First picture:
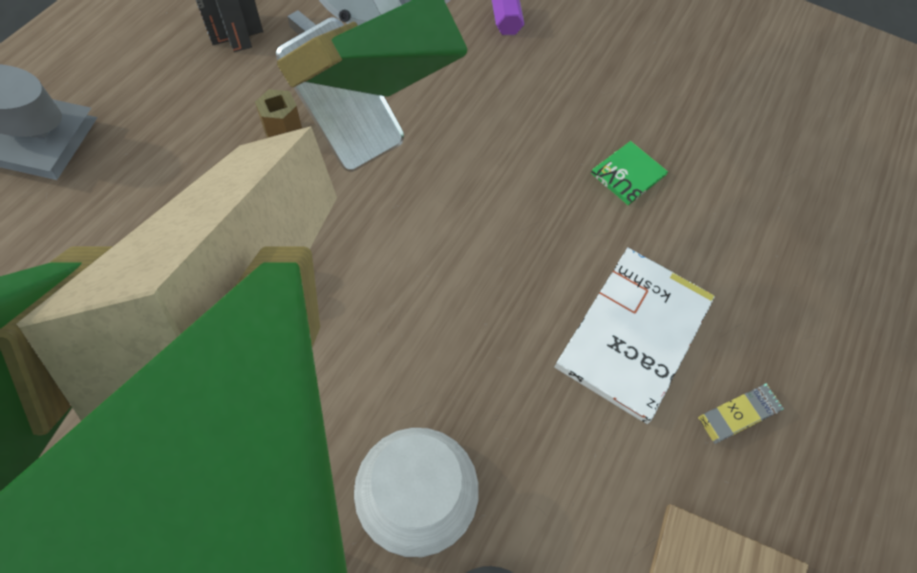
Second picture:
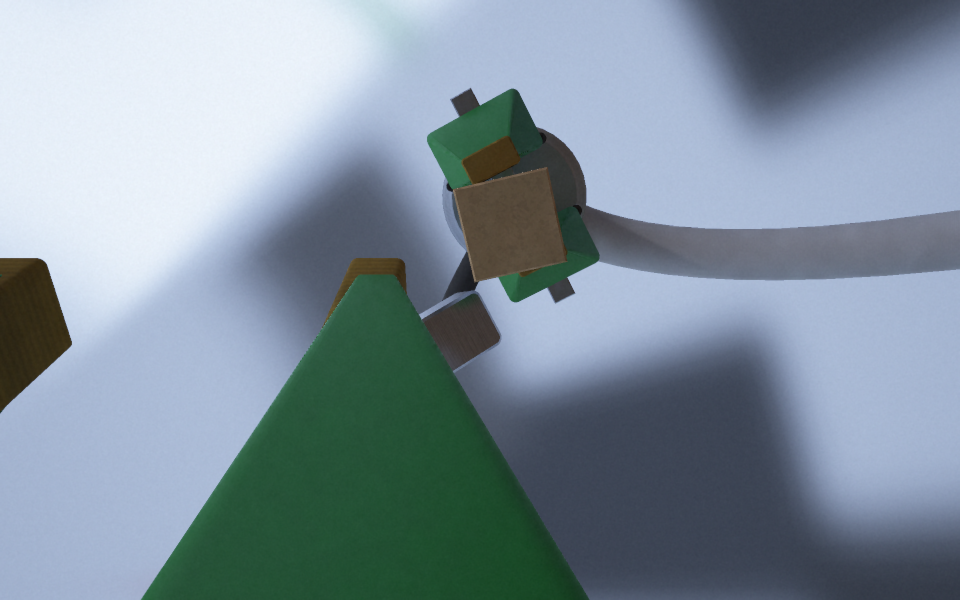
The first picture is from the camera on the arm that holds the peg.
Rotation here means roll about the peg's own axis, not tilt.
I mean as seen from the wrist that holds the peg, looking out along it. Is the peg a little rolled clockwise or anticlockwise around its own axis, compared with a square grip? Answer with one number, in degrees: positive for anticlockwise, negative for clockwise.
15
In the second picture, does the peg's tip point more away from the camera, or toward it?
toward
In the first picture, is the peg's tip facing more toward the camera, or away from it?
away
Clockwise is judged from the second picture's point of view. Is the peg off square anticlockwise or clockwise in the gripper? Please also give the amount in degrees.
clockwise, 15°
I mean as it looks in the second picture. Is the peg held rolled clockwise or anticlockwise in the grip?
clockwise
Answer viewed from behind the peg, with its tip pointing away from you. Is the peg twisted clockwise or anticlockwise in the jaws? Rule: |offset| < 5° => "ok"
anticlockwise
